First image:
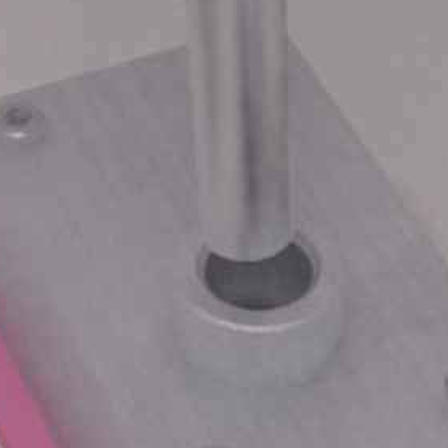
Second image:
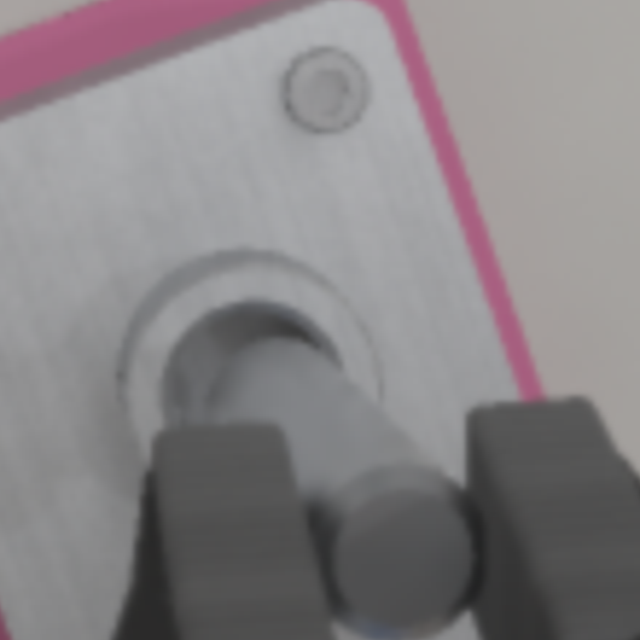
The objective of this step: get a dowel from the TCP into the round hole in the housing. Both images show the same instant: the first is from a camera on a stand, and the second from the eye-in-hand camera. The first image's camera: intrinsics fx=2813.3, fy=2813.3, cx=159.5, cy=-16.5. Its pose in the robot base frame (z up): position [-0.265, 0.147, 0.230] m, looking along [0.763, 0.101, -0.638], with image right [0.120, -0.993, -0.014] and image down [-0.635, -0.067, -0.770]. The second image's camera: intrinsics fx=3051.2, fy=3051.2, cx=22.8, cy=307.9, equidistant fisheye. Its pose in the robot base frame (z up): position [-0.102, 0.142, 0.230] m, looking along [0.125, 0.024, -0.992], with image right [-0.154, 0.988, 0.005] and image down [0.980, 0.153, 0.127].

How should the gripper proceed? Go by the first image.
Tilt the dowel's back end 3 deg right, pivoting on its tip. Shift the dowel 1.1 mm right. Then guide it straight in.
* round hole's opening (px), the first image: (258, 265)
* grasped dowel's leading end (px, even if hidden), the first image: (248, 235)
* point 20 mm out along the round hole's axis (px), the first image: (260, 111)
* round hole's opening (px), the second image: (254, 393)
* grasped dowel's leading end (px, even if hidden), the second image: (275, 406)
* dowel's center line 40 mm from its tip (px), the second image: (379, 530)
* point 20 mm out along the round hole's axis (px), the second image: (281, 447)
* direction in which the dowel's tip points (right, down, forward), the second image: [-0.05, -0.12, 0.99]
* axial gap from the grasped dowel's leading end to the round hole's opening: 3.9 mm
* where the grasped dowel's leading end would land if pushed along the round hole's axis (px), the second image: (270, 396)
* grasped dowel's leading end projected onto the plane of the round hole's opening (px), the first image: (247, 264)
